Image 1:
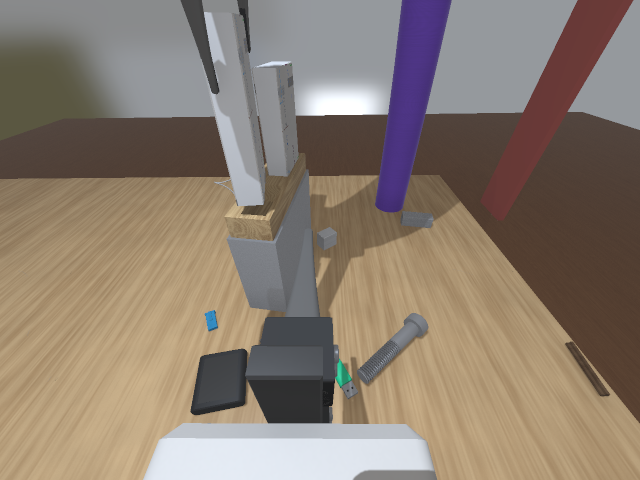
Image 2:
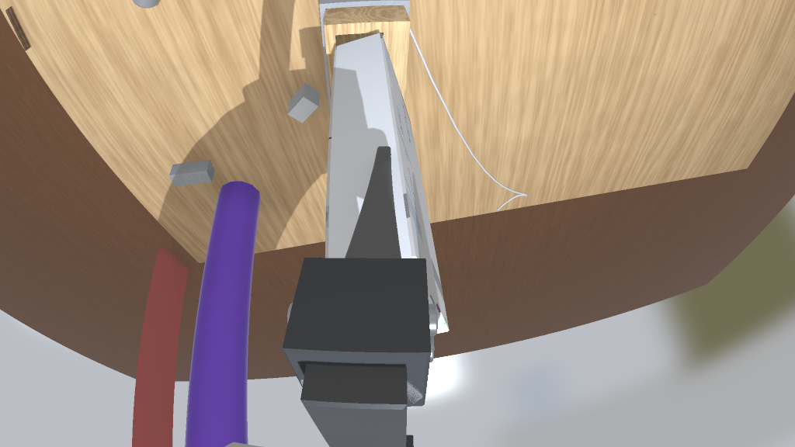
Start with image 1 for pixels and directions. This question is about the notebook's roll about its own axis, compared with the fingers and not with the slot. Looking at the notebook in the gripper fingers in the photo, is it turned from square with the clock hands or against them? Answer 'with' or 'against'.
against

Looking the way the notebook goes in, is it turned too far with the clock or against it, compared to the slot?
Against it

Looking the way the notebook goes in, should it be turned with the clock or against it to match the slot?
With it

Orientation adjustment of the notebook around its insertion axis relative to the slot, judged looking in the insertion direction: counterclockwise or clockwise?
clockwise

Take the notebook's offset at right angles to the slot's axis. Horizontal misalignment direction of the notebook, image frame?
left

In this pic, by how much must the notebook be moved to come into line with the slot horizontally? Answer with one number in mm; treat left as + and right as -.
-8.5 mm

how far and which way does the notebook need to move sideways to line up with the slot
8.5 mm right
